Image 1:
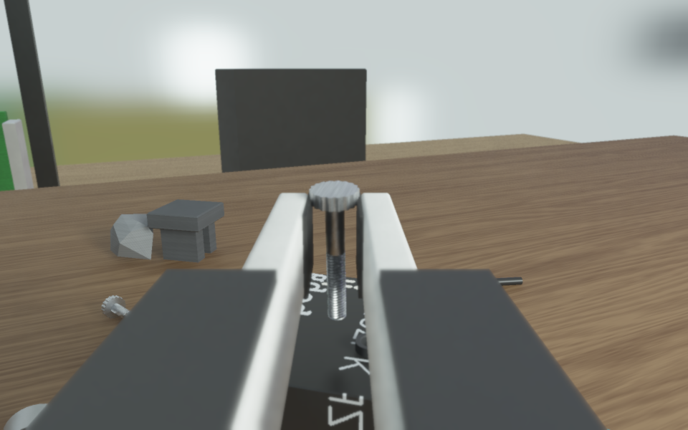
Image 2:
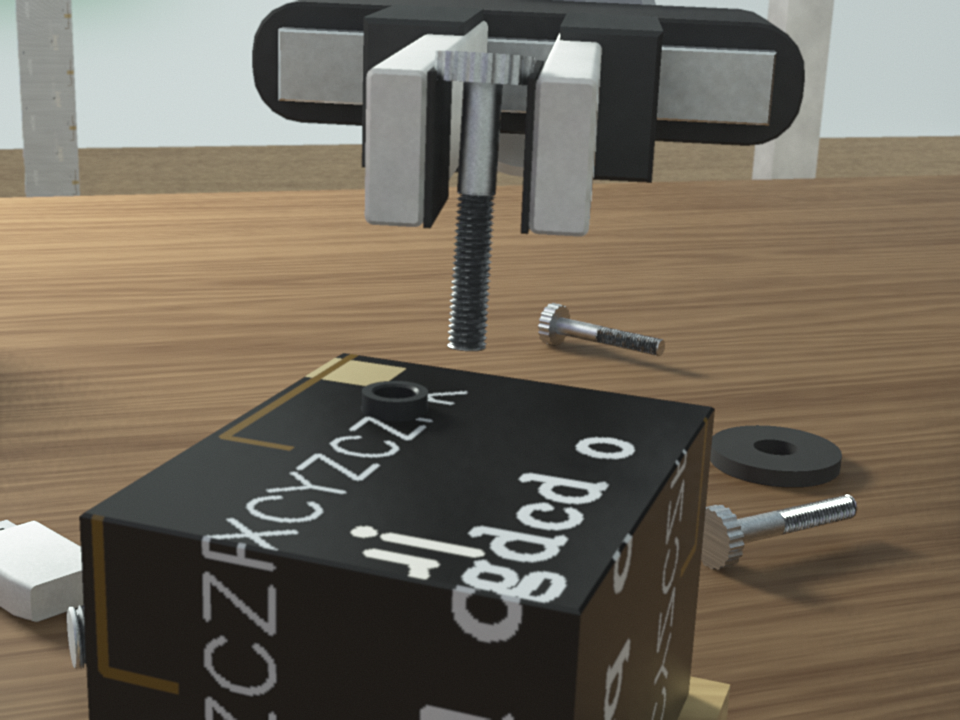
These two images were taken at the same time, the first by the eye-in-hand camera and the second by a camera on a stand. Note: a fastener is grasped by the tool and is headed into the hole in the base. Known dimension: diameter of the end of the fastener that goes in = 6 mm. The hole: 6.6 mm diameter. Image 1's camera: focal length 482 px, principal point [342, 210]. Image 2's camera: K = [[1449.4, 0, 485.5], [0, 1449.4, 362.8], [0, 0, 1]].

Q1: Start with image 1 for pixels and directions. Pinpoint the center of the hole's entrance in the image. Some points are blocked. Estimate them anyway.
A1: [371, 340]
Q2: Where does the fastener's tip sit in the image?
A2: [337, 315]
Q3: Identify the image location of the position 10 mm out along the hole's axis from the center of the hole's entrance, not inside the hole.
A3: [371, 312]
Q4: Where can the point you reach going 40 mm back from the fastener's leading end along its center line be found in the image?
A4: [334, 200]
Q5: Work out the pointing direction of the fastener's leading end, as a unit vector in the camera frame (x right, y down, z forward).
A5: [0.01, 0.92, 0.39]
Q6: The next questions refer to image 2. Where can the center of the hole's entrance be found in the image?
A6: [395, 391]
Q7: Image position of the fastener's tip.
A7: [466, 348]
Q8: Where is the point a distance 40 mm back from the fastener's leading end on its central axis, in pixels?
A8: [483, 78]
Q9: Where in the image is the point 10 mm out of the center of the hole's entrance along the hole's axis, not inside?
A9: [396, 328]
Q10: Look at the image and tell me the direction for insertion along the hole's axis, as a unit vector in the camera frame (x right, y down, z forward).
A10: [-0.04, 0.95, 0.30]
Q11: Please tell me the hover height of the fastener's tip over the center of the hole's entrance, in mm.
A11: 8 mm
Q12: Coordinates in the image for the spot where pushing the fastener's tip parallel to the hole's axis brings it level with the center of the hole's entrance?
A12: [464, 399]
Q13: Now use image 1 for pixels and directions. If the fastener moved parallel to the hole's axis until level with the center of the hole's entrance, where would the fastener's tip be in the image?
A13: [337, 337]
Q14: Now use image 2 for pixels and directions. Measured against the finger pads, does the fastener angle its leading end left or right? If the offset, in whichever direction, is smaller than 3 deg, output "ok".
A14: ok
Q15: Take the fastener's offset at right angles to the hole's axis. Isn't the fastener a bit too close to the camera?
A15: Yes
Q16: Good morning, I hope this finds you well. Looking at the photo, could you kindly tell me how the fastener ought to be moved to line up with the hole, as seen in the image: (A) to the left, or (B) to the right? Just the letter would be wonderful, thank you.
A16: A
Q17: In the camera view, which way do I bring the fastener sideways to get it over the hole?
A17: To the left
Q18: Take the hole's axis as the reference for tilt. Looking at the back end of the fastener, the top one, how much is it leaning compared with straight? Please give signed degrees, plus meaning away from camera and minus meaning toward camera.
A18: +6°
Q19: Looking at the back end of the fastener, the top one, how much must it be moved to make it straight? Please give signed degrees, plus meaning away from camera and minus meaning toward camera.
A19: -6°
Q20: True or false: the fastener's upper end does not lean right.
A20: false
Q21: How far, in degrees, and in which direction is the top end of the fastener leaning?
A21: 2° to the right
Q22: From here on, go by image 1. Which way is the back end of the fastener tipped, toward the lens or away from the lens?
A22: Toward the lens
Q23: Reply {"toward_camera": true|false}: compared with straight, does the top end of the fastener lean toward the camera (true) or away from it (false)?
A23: {"toward_camera": true}
